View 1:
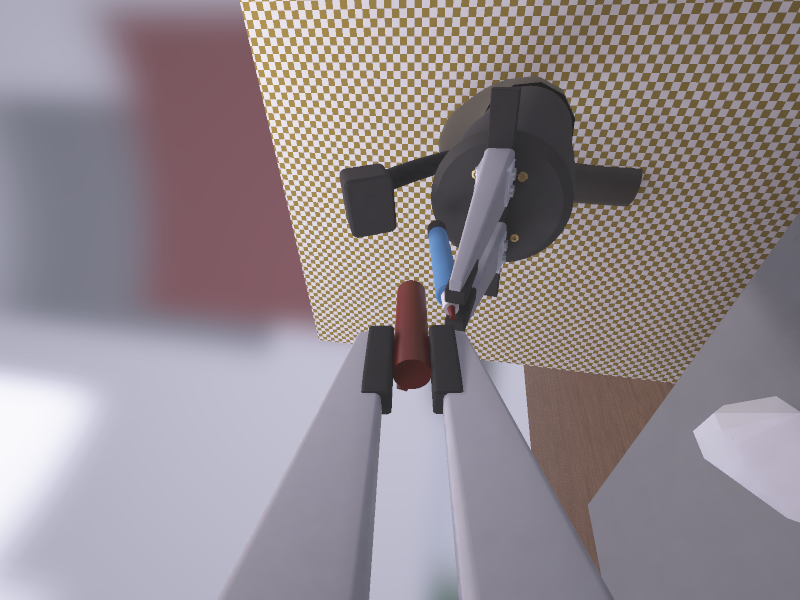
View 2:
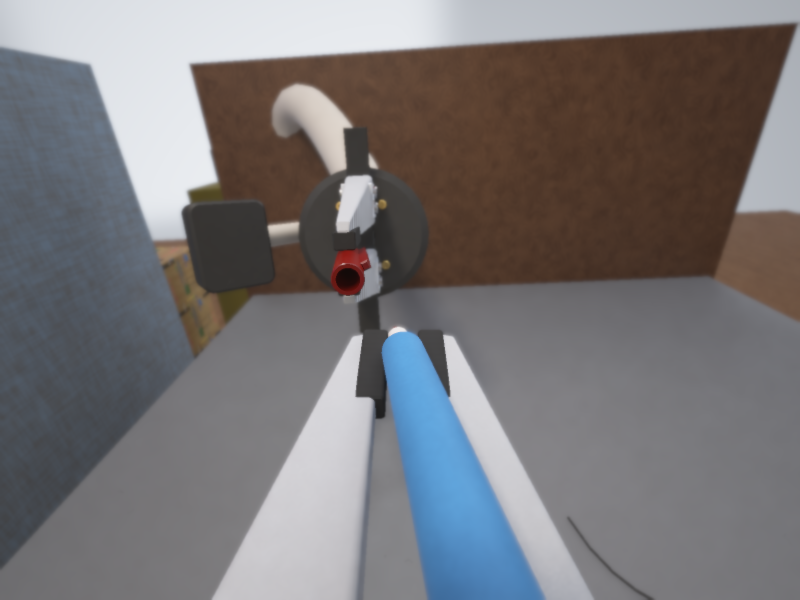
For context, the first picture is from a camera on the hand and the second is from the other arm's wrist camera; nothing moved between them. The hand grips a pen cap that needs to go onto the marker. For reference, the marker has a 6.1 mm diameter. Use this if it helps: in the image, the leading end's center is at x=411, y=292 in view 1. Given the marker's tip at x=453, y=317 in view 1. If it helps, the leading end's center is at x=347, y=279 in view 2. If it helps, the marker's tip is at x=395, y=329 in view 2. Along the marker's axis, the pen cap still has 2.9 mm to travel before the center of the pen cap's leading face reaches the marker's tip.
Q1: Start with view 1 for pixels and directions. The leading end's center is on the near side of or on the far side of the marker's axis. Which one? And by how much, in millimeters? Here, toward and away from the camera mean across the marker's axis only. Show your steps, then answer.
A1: View 1: leading end at x=411, y=292, marker at x=453, y=317
View 2: leading end at x=347, y=279, marker at x=395, y=329
Let g be the gap along the axis, d the offset away from view 1's camera, and s the offset to the right in view 1
s ≈ -12.8 mm
In view 1 it looks -10.3 mm out along the axis: 0.56 g + 0.83 d + 0.07 s = -10.3
In view 2 it looks -8.0 mm across the axis (right is positive): 0.94 d - 0.35 s = -8.0
Solving: g = 2.9 mm, d = -13.3 mm
=> 13.3 mm to the near side

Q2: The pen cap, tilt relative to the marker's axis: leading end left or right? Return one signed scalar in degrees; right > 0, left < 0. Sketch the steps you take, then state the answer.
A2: Leading end at x=411, y=292
30 mm back along its center line: x=411, y=351
If it were straight, that would be at x=411, y=351
The difference has a component of 0.0 px left
At about 3.98 px/mm, that's 0.0 / 3.98 = 0.0 mm
Its rear end leans asin(0.0 / 30) = 0° that way
=> 0

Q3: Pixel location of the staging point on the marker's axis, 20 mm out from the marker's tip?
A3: x=459, y=354

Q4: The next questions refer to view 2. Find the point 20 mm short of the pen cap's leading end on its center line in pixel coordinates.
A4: x=348, y=266

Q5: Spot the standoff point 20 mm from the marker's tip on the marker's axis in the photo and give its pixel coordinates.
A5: x=388, y=308

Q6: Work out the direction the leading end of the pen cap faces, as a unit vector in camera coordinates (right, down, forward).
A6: [0.13, 0.26, -0.96]

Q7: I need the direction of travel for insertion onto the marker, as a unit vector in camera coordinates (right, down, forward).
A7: [0.13, 0.26, -0.96]

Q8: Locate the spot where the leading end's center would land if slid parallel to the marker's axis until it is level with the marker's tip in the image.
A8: x=347, y=282

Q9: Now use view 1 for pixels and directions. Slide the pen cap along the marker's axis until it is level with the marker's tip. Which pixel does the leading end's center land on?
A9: x=411, y=287
